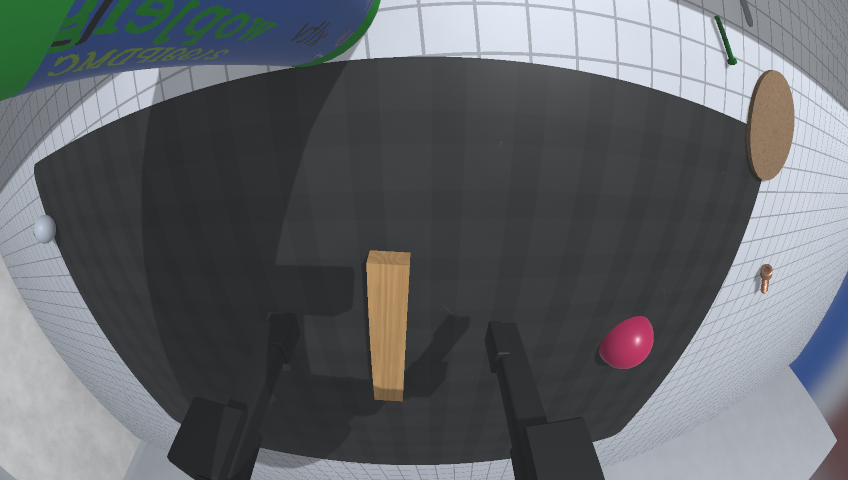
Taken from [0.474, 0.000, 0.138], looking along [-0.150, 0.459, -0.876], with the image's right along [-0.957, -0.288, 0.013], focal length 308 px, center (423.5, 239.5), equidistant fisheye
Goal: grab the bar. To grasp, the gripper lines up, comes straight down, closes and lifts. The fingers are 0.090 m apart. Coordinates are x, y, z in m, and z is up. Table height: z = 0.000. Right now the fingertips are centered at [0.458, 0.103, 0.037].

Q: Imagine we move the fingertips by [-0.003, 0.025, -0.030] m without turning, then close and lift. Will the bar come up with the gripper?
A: Yes.

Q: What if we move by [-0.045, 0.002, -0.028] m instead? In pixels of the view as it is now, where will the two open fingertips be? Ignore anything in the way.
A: [391, 310] and [544, 310]

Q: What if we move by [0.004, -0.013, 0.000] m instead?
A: [290, 301] and [489, 309]

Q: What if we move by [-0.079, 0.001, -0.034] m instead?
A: [448, 314] and [582, 310]

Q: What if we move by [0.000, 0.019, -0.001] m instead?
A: [298, 346] and [470, 354]

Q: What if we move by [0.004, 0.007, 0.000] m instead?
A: [291, 331] and [473, 340]

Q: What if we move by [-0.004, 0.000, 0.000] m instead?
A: [307, 326] and [494, 332]

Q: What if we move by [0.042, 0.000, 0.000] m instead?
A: [222, 299] and [398, 313]
